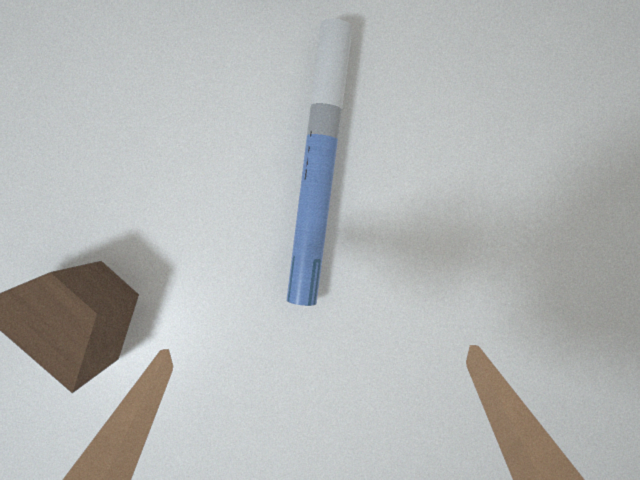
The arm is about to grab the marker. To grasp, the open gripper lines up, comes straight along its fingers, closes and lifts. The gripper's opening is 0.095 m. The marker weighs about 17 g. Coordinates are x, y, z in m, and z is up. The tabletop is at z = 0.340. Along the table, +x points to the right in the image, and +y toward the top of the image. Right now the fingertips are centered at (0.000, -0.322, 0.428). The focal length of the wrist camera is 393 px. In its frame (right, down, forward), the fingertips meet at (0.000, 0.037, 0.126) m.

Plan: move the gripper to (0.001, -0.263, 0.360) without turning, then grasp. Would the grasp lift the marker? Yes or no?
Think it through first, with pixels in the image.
Open fingertips: (223, 187) and (420, 185)
Their height above the table: 0.020 m
Way in: clear.
Between the pads: nothing. They close 0.003 m short of it.
Answer: No
